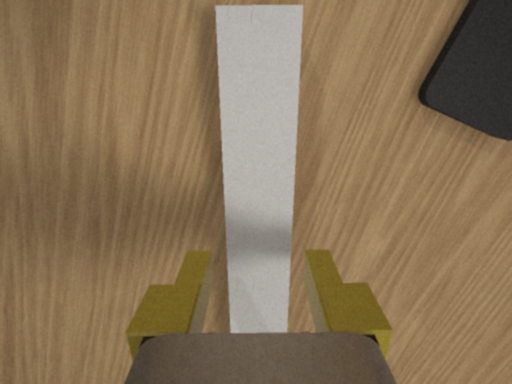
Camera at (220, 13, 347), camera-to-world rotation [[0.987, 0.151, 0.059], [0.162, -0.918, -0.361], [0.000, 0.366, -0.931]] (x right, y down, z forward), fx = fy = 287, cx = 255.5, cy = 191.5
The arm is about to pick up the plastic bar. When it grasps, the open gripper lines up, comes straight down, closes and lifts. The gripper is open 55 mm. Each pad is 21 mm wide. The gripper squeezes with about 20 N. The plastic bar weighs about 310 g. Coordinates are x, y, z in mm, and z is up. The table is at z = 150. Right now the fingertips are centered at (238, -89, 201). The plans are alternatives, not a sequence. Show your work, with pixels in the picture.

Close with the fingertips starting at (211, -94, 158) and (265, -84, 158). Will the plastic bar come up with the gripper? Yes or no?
Open fingertips: (220, 229) and (294, 228)
Their height above the table: 8 mm
Way in: clear.
The fingers overlap it by 21 mm from their tips.
Width at the pads: 43 mm
Once gripped, the pads press on it head-on.
Weight: about 310 g
Center of mass: (258, 227), 5 mm horizontally from the middle of where it's gripped
The pads can hold that.
Answer: Yes

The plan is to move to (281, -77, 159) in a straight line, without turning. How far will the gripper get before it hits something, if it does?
Path of the gripper's tip: (258, 263) to (317, 223)
Height above the table: 51 mm to 9 mm
After 33 mm, a finger hits the plastic bar at (249, 251).
Answer: About 33 mm
